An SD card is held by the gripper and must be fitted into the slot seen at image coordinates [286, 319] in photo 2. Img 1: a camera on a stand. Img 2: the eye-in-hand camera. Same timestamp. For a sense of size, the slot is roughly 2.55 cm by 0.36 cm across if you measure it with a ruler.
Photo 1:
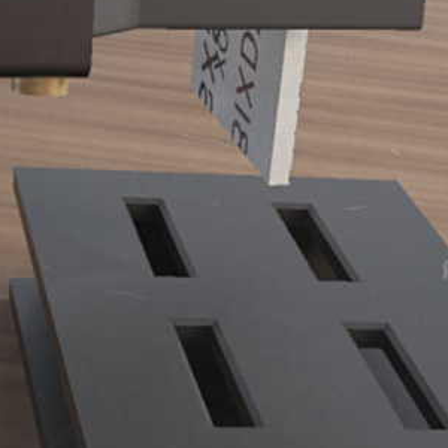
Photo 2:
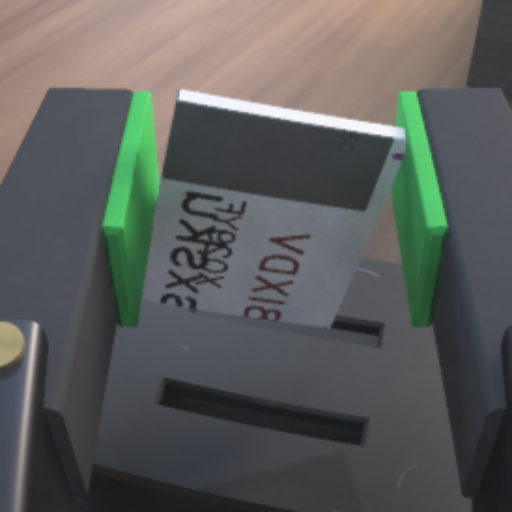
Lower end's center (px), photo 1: (237, 135)
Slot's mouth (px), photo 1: (313, 240)
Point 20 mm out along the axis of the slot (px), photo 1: (331, 47)
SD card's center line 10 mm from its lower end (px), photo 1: (247, 43)
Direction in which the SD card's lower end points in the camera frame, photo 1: [-0.13, 0.83, 0.55]
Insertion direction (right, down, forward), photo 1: [-0.09, 0.91, 0.41]
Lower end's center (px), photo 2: (235, 309)
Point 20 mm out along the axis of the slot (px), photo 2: (297, 214)
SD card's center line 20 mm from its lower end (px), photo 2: (269, 198)
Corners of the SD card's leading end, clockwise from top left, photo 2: (139, 287), (329, 315), (329, 328), (137, 300)
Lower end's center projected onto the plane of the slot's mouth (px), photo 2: (233, 354)
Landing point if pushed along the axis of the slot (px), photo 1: (230, 221)

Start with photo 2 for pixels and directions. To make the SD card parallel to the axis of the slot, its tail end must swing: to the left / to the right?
Left

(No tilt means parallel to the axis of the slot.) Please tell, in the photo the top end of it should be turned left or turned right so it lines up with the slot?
left

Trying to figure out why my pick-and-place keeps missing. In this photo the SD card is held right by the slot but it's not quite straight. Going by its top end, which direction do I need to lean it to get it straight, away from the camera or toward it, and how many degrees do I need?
Away from the camera, 2°

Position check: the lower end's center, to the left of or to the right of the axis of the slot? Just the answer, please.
Left

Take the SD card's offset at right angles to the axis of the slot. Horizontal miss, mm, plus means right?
-7 mm

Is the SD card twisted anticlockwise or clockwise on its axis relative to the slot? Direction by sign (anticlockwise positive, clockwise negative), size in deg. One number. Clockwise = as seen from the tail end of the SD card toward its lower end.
+12

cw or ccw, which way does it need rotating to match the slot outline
cw

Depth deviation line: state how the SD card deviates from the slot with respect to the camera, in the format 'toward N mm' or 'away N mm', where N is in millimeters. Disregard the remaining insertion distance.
toward 7 mm

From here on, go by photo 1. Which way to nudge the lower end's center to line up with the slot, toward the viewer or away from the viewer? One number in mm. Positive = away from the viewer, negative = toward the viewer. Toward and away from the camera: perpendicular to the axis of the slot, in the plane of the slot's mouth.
-4

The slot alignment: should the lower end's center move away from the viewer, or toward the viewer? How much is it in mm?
4 mm toward
